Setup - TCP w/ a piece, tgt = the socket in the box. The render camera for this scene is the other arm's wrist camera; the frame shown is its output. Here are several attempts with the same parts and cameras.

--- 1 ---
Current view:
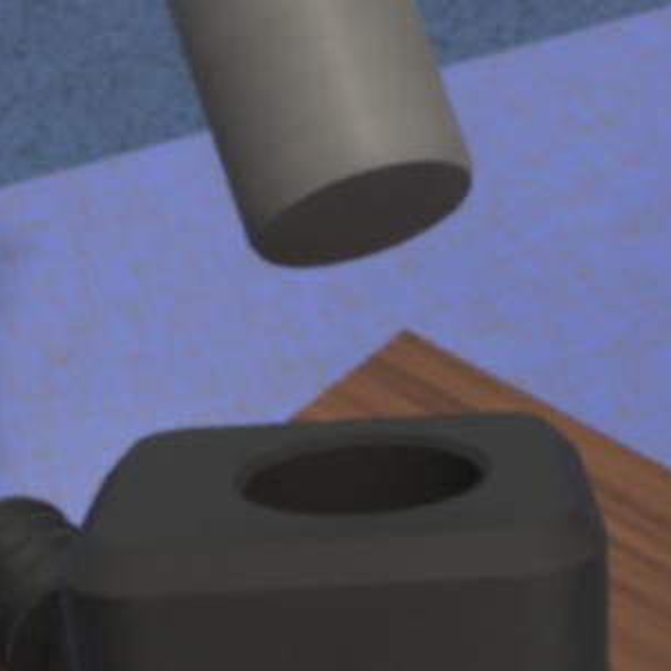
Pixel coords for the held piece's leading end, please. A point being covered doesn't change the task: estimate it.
[365, 217]
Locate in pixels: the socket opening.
[362, 471]

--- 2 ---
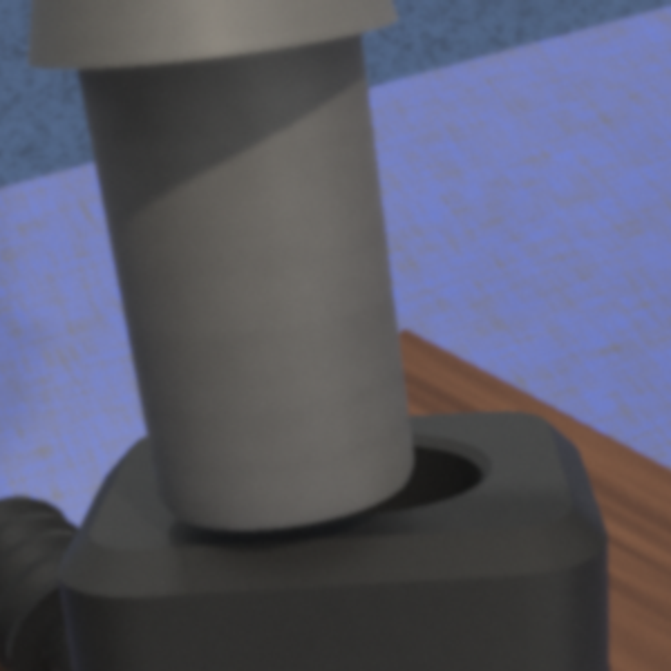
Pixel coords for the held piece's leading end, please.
[288, 486]
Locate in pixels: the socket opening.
[362, 471]

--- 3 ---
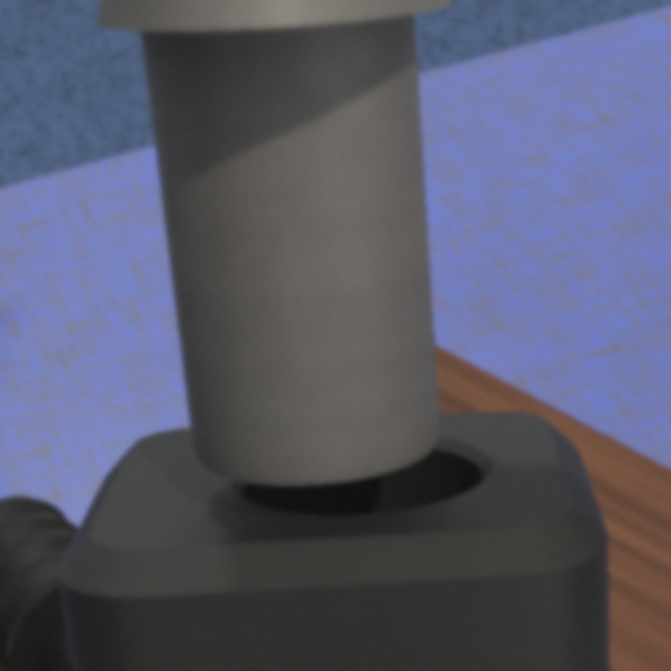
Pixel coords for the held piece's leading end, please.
[318, 447]
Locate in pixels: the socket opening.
[362, 471]

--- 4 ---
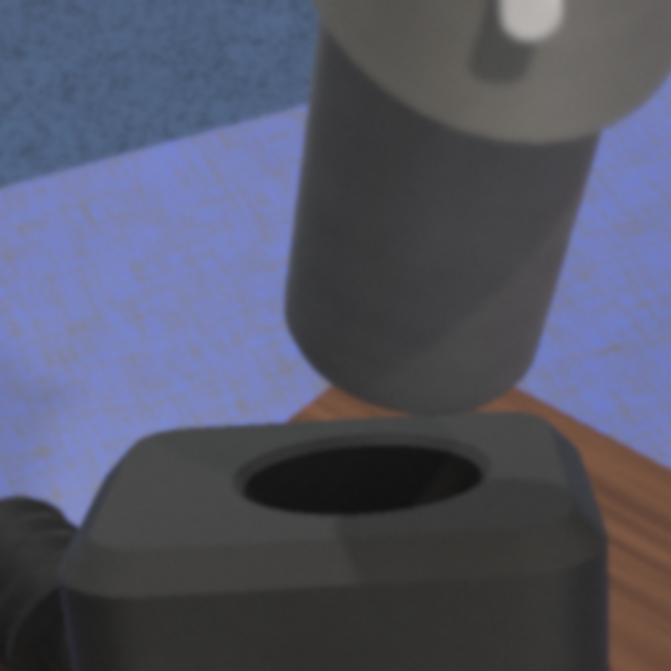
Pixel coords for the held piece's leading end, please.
[410, 327]
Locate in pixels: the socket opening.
[362, 471]

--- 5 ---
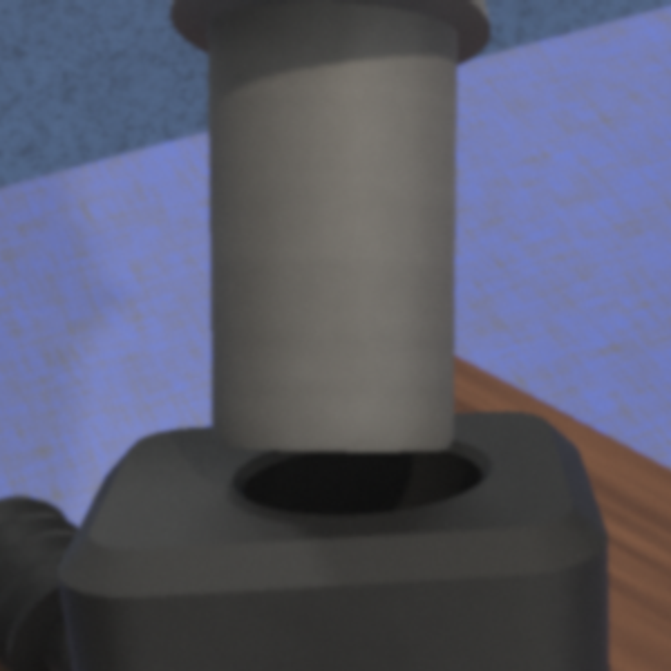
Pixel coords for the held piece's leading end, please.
[333, 447]
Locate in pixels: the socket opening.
[362, 471]

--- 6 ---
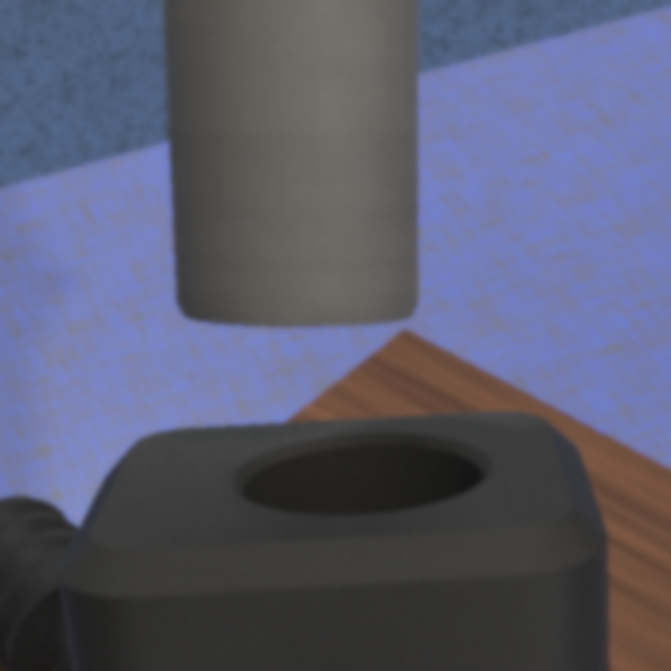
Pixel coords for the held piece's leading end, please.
[298, 314]
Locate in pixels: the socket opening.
[362, 471]

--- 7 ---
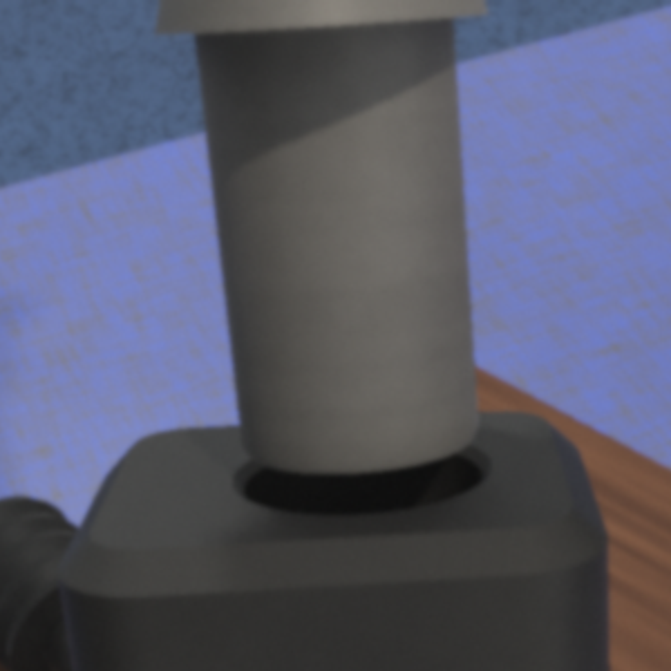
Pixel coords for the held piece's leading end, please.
[361, 442]
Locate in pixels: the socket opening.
[362, 471]

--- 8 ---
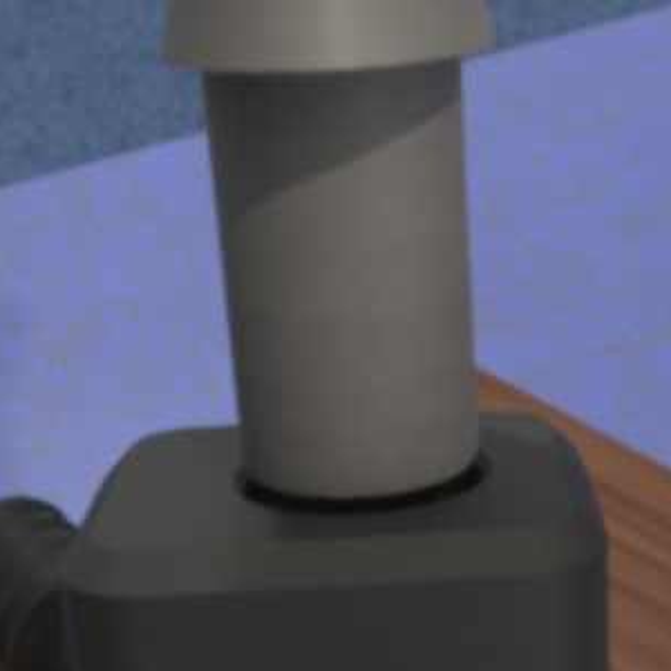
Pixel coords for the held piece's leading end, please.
[361, 460]
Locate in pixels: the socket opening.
[362, 471]
